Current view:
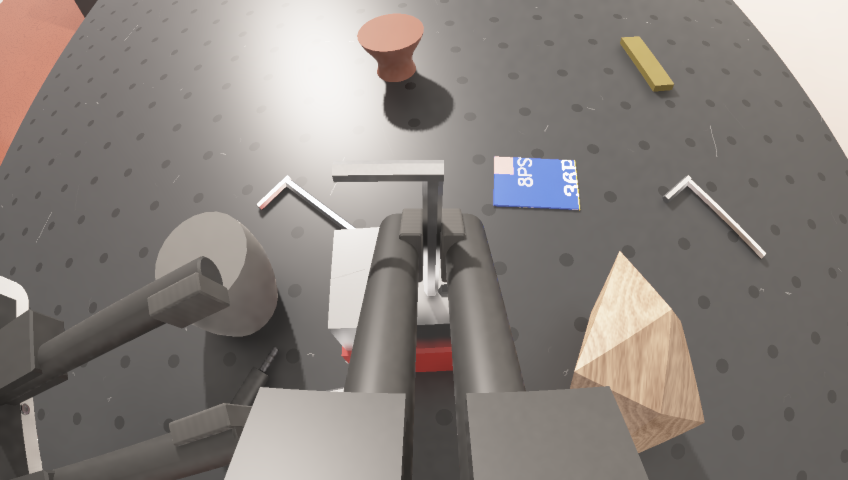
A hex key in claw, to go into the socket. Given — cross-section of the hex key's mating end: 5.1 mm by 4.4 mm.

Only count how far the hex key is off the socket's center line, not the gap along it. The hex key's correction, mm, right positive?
5.2 mm
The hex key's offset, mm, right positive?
-5.2 mm
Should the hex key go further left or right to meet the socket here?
right
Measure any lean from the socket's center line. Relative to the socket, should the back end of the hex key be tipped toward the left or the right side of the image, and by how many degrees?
Toward the left side, 4 degrees
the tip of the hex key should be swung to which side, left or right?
right
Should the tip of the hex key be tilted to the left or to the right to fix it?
The tip should be tilted to the right.
